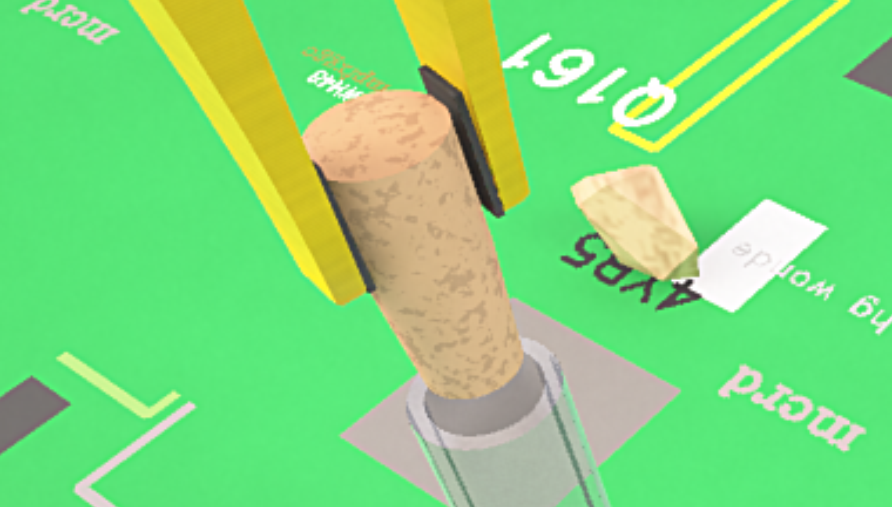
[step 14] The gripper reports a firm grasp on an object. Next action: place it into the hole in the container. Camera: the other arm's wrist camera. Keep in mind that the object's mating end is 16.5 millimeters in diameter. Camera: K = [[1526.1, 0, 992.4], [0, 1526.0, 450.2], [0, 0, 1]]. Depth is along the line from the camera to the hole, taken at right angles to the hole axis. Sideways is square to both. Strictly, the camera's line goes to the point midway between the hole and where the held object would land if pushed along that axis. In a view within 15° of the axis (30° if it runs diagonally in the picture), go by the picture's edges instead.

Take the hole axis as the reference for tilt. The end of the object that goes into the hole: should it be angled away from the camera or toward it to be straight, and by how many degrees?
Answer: Away from the camera, 2°
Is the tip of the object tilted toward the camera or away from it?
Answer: toward
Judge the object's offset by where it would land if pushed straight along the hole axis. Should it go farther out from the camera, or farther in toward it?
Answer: Farther out from the camera, 1 mm.
